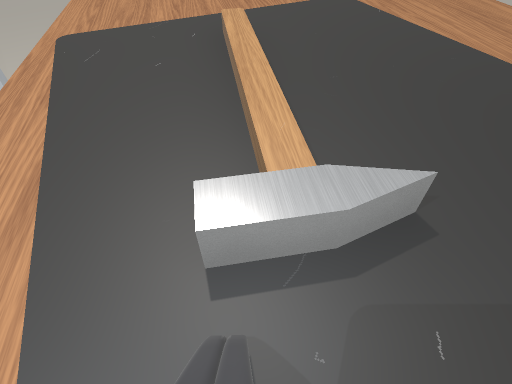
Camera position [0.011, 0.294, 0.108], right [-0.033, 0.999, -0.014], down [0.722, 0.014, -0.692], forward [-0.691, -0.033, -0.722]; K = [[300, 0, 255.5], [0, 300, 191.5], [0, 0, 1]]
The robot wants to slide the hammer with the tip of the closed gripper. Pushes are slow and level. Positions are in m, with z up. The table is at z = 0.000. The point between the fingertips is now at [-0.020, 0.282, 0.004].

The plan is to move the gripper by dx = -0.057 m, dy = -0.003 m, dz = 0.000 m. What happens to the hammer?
It slides, and turns clockwise by about 20° (seen from above).

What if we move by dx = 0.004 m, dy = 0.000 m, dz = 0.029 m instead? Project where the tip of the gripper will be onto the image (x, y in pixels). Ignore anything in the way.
[215, 319]
